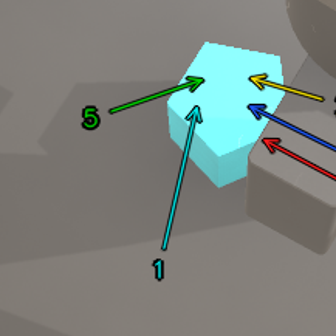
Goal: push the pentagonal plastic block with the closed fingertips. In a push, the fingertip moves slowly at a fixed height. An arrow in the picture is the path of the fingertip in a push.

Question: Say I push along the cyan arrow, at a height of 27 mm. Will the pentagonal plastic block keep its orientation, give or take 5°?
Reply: No
